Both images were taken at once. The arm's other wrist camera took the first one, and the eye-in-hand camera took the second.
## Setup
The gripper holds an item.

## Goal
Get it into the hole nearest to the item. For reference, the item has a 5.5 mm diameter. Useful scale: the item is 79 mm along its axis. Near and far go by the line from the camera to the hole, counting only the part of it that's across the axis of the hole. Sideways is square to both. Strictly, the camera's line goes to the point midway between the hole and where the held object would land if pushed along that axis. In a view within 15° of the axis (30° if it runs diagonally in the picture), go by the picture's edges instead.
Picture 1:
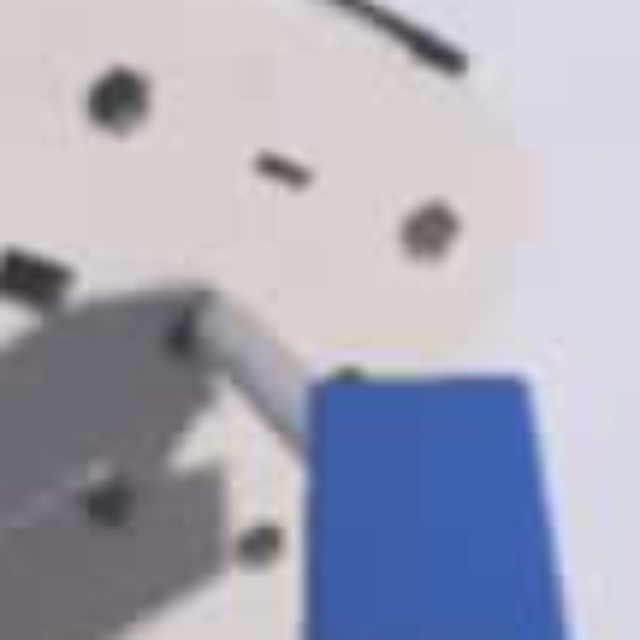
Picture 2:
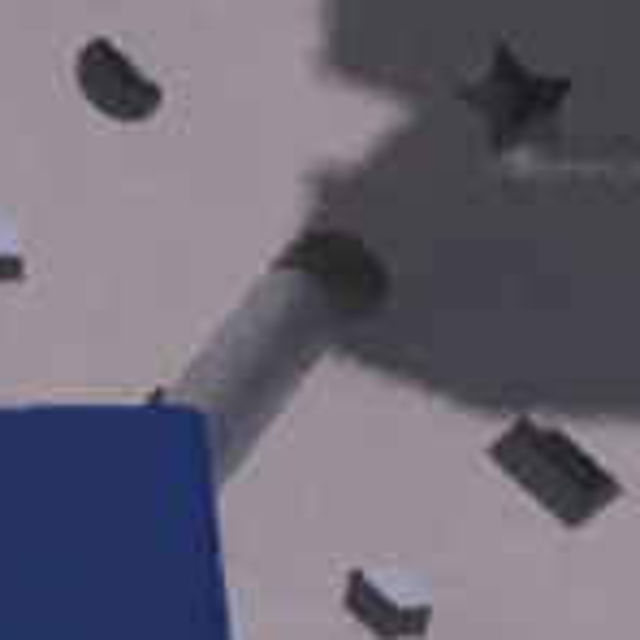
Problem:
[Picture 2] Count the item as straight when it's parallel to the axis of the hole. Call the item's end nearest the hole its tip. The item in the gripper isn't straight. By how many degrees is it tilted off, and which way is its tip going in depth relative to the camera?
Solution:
3.3°, tip away from the camera

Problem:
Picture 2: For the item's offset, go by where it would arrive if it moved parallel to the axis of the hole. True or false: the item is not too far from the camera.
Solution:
False

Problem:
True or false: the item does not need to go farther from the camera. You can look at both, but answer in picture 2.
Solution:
True

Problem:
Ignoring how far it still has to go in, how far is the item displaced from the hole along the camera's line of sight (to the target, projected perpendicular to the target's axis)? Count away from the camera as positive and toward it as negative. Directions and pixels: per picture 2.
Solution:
+2.4 mm

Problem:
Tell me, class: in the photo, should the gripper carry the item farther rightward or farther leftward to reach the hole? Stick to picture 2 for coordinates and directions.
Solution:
It should carry it farther rightward.

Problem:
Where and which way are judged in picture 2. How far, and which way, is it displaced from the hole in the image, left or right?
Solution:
0.9 mm left
